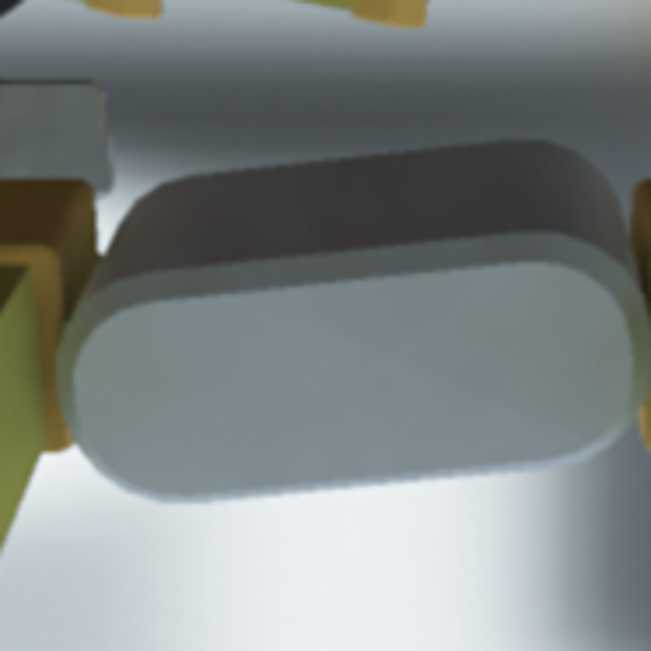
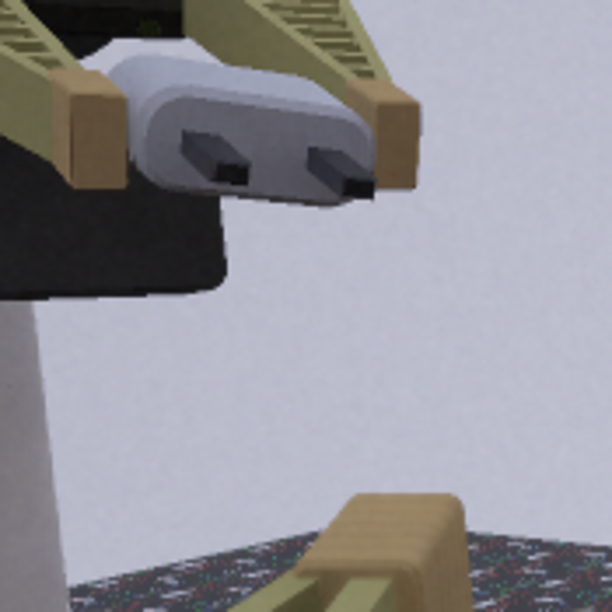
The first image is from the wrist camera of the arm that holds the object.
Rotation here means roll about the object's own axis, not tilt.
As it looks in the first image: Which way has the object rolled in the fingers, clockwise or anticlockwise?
Anticlockwise
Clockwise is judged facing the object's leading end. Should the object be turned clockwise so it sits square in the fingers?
No
